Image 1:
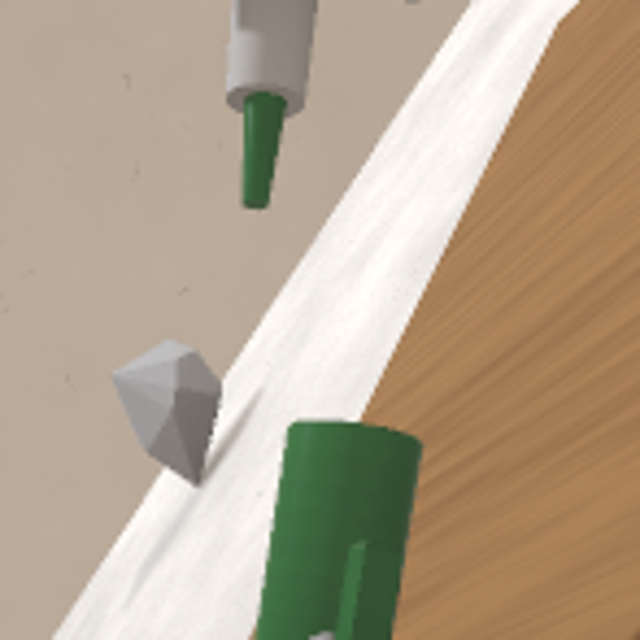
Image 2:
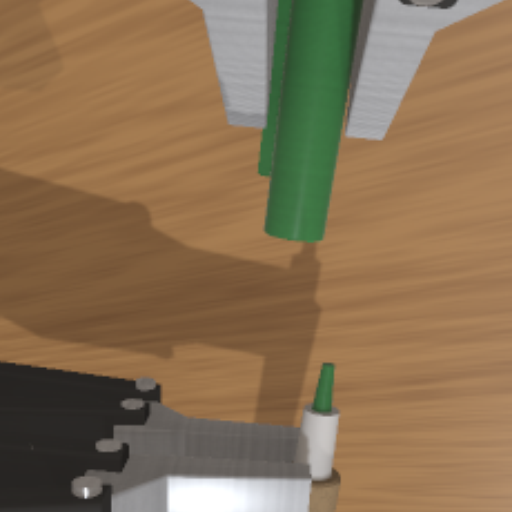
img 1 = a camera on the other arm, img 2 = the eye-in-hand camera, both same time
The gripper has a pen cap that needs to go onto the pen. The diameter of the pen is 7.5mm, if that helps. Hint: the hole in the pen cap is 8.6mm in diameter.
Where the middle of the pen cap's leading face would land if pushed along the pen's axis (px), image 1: [381, 177]
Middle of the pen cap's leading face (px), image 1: [355, 433]
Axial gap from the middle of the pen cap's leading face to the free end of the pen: 20 mm
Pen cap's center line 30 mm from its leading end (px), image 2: [323, 33]
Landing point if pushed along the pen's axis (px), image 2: [280, 345]
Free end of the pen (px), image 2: [328, 364]
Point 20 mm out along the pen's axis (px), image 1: [232, 441]
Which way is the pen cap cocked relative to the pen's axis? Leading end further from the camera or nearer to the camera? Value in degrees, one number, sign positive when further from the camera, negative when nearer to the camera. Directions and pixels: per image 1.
-2
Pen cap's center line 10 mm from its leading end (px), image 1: [335, 559]
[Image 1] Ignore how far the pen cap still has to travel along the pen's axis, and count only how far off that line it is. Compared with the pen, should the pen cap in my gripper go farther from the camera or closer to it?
It should go farther from the camera.
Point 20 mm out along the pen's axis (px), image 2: [346, 247]
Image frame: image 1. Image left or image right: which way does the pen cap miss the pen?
Image right
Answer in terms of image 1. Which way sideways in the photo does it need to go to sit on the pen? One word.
left
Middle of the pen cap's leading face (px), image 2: [293, 235]
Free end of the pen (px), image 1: [255, 205]
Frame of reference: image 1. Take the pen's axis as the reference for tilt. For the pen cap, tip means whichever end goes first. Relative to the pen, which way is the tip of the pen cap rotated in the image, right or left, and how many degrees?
Right, 3 degrees
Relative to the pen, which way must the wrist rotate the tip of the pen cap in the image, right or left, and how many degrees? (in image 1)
Left, 3 degrees
